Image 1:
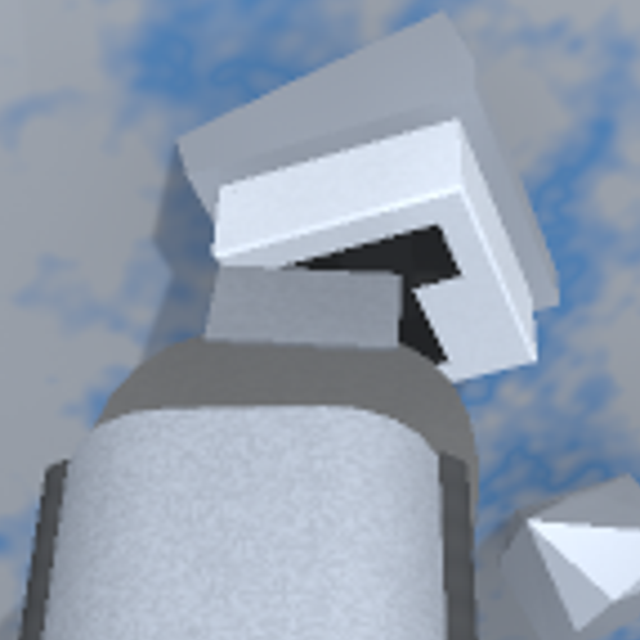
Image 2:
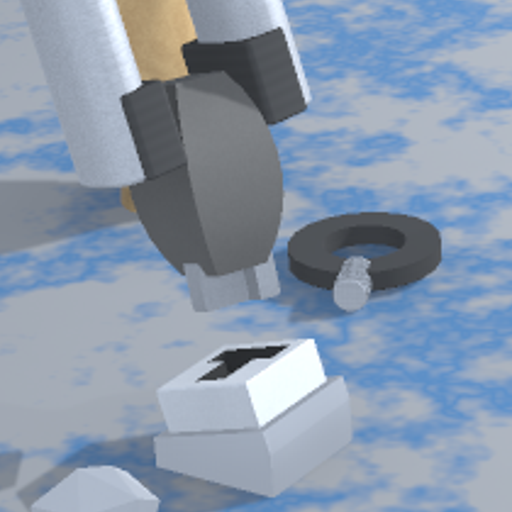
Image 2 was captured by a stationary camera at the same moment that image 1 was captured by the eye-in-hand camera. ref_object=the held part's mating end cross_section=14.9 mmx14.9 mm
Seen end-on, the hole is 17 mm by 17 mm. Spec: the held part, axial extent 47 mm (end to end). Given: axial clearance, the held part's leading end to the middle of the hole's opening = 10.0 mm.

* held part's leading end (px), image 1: [310, 337]
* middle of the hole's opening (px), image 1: [380, 312]
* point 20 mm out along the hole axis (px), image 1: [381, 483]
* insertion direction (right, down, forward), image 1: [-0.05, -0.71, 0.70]
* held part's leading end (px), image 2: [231, 303]
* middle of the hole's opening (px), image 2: [234, 363]
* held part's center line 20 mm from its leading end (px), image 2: [210, 207]
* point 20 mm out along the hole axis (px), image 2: [204, 271]
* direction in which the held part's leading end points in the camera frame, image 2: [0.23, 0.97, 0.12]
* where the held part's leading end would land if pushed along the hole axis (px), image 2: [246, 348]
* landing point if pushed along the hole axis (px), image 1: [313, 256]
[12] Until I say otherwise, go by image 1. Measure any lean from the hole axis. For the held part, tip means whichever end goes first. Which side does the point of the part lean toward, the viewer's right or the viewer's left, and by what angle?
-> The viewer's right, 3°
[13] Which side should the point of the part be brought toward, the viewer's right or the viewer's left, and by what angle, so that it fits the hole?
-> The viewer's left, 3°
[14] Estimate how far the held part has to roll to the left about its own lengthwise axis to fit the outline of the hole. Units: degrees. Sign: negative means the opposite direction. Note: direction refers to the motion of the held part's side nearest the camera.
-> 22
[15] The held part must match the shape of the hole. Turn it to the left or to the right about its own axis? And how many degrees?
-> left, 22°
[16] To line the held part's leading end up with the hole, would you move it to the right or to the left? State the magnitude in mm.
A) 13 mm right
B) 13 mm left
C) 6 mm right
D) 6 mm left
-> C
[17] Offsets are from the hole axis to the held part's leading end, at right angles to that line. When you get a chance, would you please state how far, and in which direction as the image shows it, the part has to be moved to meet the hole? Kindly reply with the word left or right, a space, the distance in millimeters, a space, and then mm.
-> right 6 mm
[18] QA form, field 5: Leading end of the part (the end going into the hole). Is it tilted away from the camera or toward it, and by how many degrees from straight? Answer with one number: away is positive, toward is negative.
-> 8°
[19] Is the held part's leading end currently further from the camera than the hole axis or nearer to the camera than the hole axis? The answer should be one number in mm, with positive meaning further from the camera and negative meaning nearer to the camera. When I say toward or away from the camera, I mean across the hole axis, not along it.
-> -7
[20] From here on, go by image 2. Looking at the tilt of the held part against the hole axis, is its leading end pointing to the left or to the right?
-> left
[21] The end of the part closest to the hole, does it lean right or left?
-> It leans left.
